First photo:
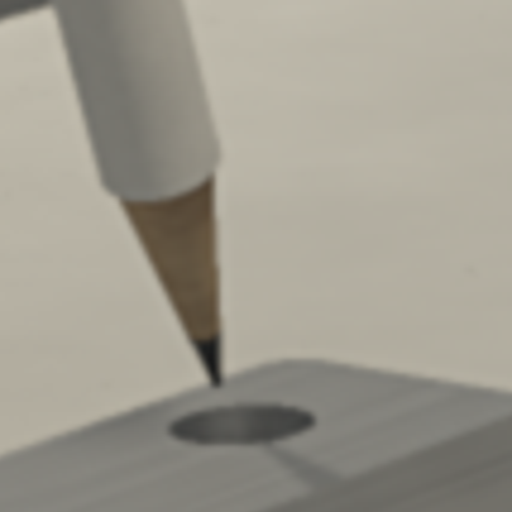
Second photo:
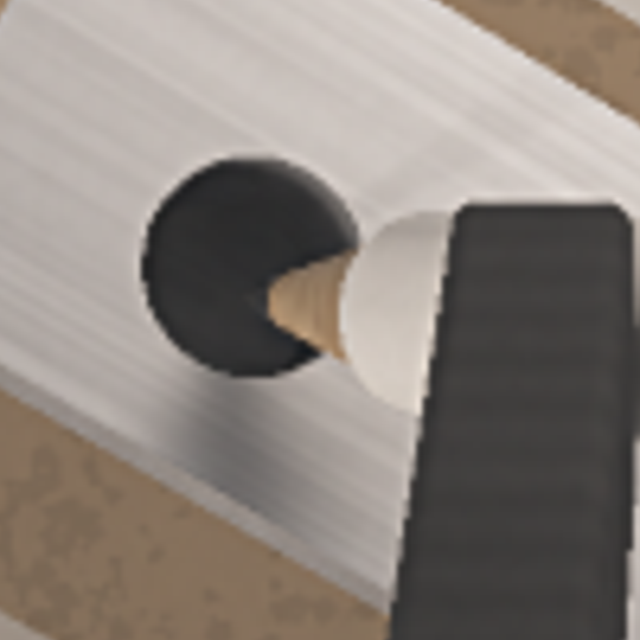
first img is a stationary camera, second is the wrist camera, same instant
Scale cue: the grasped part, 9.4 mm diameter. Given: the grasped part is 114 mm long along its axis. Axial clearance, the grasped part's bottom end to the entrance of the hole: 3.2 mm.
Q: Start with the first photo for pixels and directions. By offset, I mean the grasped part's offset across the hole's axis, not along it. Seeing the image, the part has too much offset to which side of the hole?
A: The left
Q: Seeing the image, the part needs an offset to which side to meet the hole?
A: The right
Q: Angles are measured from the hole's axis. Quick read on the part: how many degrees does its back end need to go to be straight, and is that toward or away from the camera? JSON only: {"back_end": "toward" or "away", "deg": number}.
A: {"back_end": "away", "deg": 19}
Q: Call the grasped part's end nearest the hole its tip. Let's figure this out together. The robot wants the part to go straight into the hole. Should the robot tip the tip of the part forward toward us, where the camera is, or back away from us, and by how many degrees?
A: Forward toward us, 19 degrees.
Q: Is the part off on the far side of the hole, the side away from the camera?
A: Yes
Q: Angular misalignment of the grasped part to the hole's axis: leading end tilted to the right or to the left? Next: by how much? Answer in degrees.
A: 9 deg right
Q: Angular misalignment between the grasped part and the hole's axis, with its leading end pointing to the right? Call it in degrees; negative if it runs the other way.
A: 9
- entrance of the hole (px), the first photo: (242, 424)
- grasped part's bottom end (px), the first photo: (217, 383)
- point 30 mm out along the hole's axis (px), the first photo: (215, 41)
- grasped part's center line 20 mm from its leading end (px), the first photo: (160, 166)
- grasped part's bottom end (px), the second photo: (252, 298)
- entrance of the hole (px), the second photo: (254, 266)
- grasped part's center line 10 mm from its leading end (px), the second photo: (337, 305)
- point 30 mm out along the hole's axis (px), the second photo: (305, 224)
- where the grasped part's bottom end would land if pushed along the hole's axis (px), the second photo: (247, 301)
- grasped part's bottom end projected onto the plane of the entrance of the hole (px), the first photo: (220, 423)
